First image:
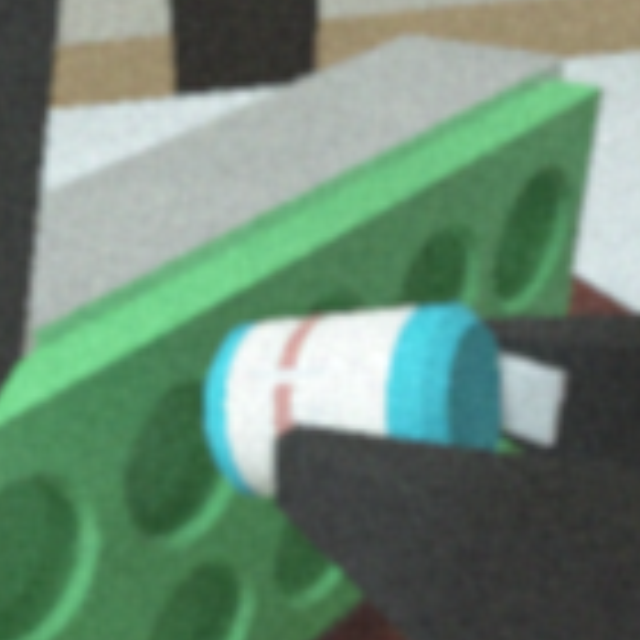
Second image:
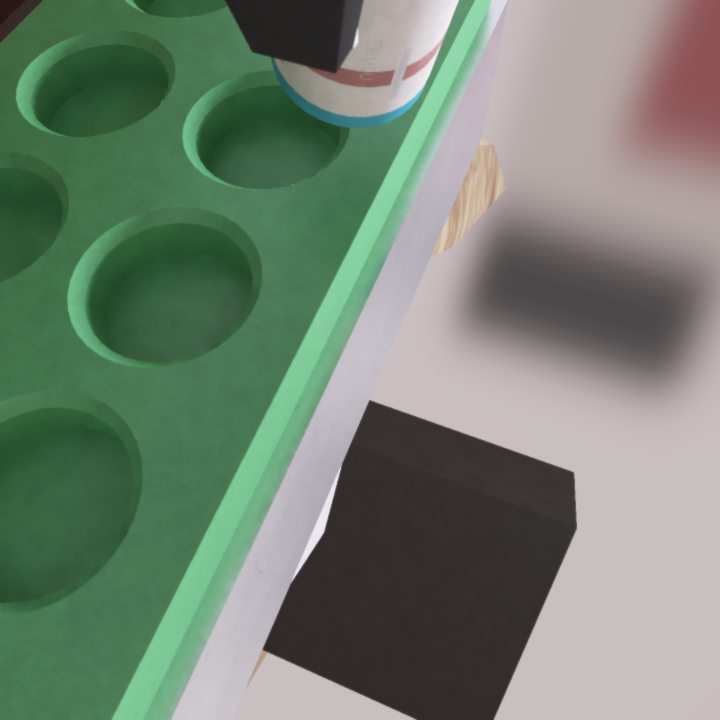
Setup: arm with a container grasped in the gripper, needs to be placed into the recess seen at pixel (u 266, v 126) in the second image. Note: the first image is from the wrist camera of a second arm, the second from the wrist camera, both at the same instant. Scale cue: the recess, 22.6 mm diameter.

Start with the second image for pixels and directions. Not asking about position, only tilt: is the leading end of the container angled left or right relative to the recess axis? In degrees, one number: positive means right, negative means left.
-7

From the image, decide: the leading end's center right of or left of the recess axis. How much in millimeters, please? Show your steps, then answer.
Leading end at (349, 64), recess at (266, 126)
Gap along the axis ≈ 12.6 mm
Pushed straight in, it lands at (352, 138)
Its miss has a component of 84.1 px right
Scale that way ≈ 6.57 px/mm
Offset = 84.1 / 6.57 = 12.8 mm
So: 12.8 mm right

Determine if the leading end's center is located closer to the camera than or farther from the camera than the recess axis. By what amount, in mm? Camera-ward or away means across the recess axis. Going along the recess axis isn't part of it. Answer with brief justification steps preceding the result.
The second image: leading end at (349, 64), recess at (266, 126)
The first image: leading end at (242, 412), recess at (188, 464)
Let g be the gap along the axis, d the offset away from the second image's camera, and s the offset to the right in the second image
s ≈ 12.8 mm
In the second image it looks 5.8 mm out along the axis: 0.75 g + 0.65 d - 0.05 s = 5.8
In the first image it looks -8.5 mm across the axis (down is positive): 0.94 d - 0.33 s = -8.5
Solving: g = 12.5 mm, d = -4.5 mm
So: 4.5 mm closer

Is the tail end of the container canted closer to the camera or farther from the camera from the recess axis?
closer
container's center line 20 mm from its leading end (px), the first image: (388, 405)
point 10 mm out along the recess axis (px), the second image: (255, 69)
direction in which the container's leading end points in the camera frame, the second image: [-0.14, 0.19, 0.97]
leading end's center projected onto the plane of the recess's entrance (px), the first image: (169, 384)
